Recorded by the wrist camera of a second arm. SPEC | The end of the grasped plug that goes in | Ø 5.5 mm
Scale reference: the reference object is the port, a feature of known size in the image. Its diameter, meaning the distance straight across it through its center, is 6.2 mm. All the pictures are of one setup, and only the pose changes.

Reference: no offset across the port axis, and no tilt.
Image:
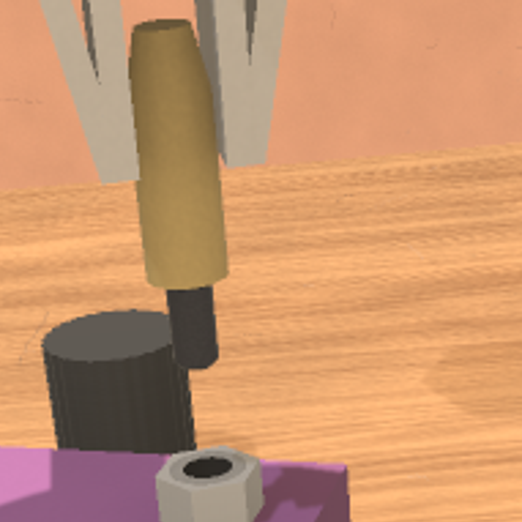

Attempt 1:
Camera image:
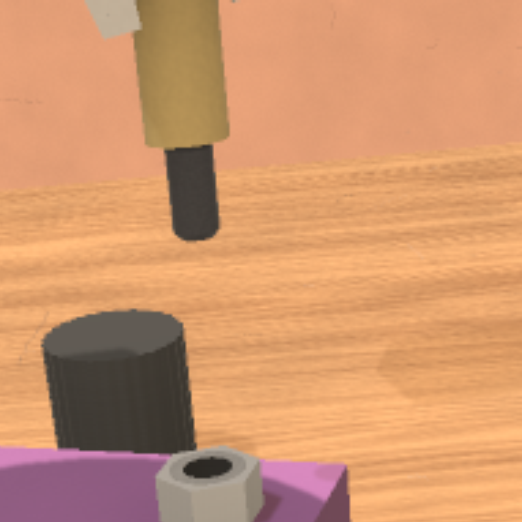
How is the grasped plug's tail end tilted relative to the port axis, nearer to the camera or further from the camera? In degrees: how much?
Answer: 4 degrees further
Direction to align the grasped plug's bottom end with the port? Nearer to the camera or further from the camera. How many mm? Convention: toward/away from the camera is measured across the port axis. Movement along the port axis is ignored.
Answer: 2 mm nearer
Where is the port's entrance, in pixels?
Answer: (207, 467)

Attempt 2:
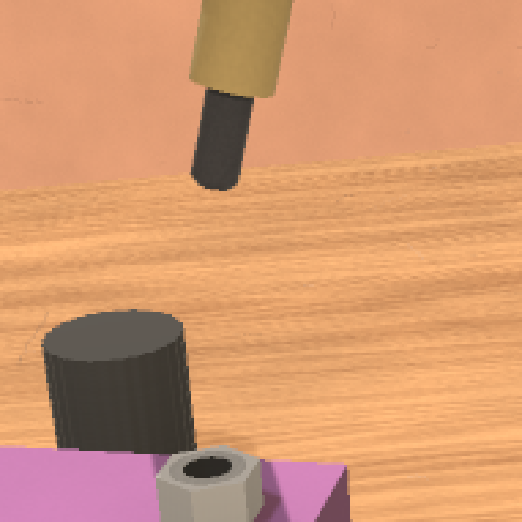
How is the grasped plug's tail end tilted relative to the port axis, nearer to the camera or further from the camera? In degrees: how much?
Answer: 2 degrees further
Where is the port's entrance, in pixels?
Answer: (207, 467)

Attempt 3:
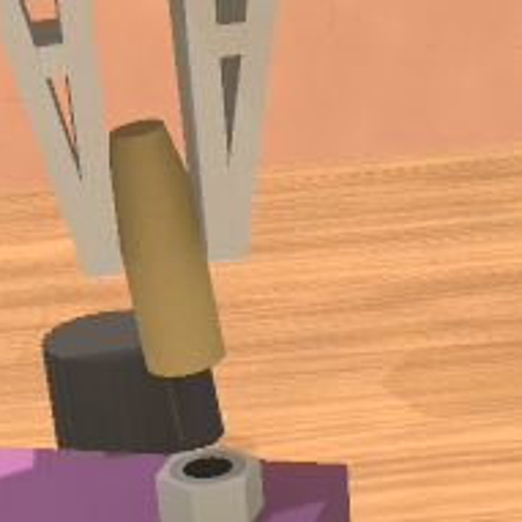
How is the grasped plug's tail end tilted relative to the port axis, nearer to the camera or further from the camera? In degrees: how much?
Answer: 2 degrees nearer
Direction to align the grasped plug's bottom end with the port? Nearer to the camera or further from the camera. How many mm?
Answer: 1 mm nearer
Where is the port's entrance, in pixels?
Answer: (207, 467)

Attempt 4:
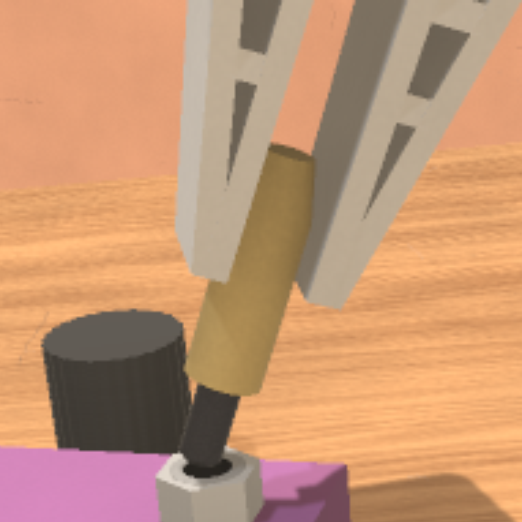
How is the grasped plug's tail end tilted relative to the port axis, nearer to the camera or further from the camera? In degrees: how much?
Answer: 1 degree further
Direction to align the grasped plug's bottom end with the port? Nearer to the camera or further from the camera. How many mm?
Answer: 1 mm nearer
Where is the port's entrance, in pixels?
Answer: (207, 467)

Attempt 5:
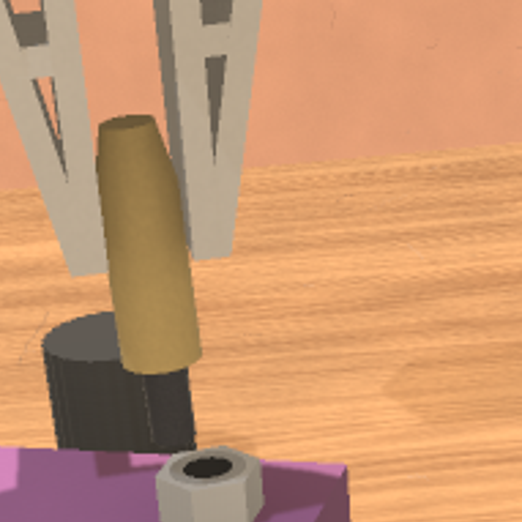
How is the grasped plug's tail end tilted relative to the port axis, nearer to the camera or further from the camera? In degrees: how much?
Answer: 0 degrees
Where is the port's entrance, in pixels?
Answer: (207, 467)

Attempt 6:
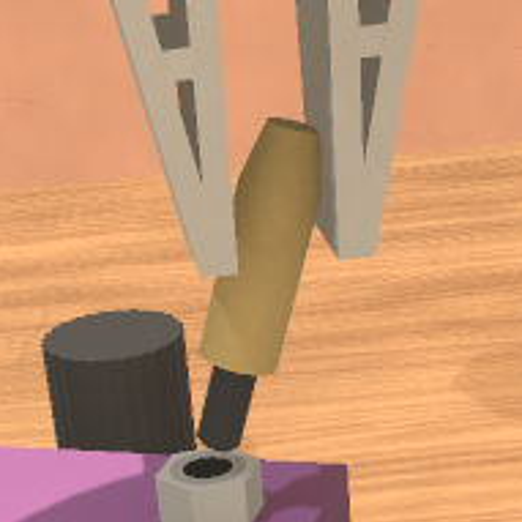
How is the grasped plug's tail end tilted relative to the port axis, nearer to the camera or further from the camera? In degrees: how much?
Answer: 3 degrees further
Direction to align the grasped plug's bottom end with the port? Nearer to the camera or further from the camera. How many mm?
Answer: 1 mm further
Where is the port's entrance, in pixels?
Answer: (207, 467)

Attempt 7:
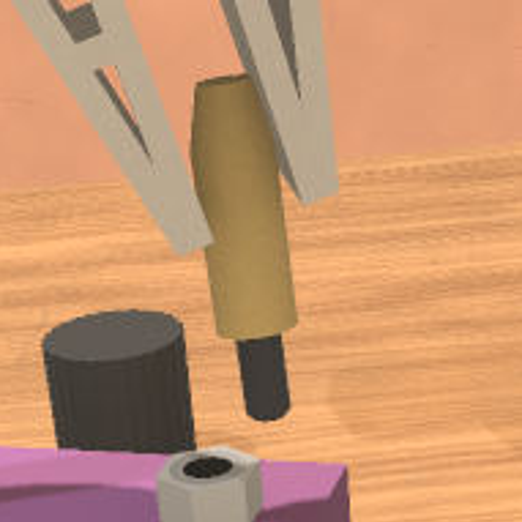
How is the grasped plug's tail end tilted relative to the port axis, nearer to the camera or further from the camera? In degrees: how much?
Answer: 5 degrees further
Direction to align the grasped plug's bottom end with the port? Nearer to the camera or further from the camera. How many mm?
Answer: 3 mm further
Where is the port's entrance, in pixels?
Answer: (207, 467)
